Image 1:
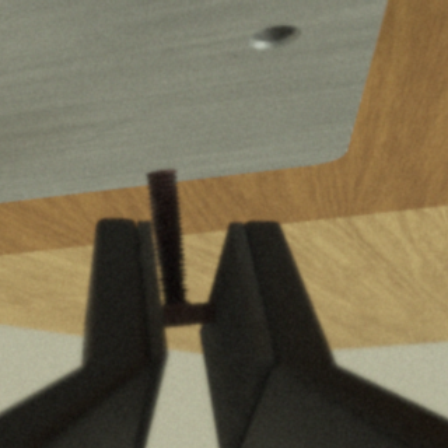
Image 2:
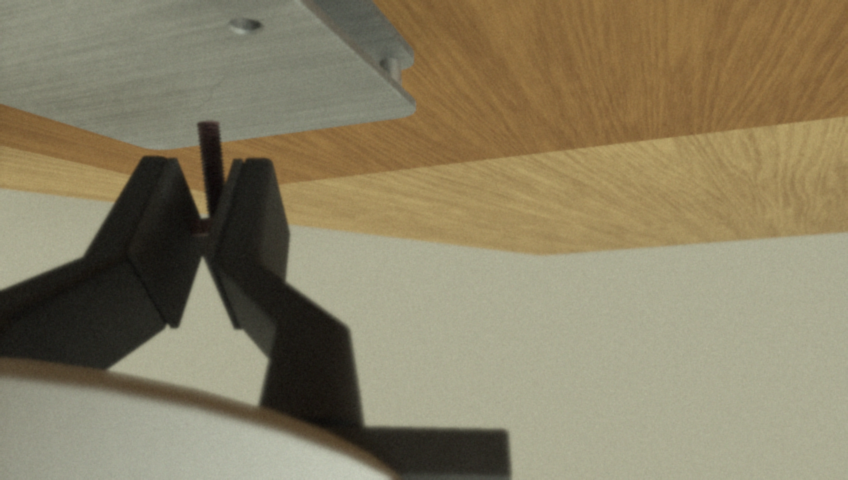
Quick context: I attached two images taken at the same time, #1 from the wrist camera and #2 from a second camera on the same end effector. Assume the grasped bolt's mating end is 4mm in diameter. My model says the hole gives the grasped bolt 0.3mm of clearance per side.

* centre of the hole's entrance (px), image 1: (274, 37)
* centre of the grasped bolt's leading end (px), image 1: (161, 172)
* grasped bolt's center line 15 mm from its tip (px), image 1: (173, 291)
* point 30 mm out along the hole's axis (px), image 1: (294, 306)
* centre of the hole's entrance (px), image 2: (245, 26)
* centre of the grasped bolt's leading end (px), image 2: (208, 122)
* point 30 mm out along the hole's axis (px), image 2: (247, 218)
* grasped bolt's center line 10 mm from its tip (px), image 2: (214, 179)
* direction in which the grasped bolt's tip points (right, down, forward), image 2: [-0.11, -0.99, 0.00]
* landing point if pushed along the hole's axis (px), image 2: (208, 63)
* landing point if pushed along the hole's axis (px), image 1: (156, 89)

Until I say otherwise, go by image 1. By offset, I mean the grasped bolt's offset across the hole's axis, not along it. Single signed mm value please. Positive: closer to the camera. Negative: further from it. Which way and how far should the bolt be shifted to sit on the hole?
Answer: 10

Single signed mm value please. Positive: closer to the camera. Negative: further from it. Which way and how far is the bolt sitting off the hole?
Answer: -10

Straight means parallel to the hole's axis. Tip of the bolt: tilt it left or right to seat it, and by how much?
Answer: Right by 2.2°

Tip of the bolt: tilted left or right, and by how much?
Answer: Left by 2.2°

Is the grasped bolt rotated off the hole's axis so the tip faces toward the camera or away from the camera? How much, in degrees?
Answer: toward, 6.7°

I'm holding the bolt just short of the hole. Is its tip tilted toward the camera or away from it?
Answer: Toward the camera.
